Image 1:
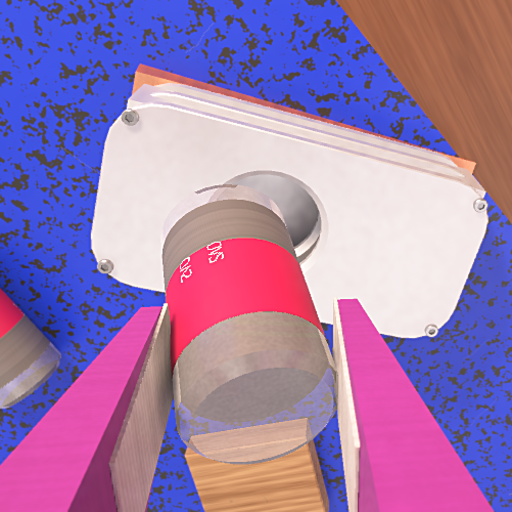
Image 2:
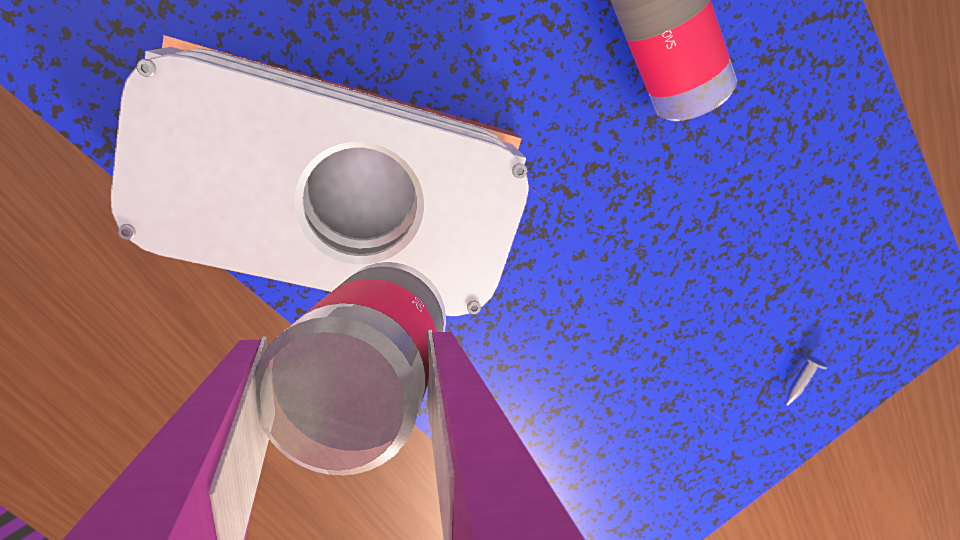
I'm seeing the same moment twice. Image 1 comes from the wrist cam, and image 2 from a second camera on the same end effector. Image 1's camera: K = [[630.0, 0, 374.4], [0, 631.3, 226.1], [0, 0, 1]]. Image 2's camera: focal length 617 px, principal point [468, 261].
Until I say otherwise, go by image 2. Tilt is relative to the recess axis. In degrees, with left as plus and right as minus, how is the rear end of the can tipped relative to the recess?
+11°

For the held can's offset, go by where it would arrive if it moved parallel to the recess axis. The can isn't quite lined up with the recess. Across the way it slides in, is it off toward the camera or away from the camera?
away

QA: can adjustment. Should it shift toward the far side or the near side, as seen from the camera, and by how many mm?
Near side, 17 mm

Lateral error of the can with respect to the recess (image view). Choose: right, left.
Right

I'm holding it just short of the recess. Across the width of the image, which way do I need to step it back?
To the left.

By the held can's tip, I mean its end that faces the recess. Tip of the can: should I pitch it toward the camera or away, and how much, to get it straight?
Toward, 11°

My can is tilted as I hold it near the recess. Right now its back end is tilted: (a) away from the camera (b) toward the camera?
b

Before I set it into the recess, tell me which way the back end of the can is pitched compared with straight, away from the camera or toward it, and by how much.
Toward the camera by 11°
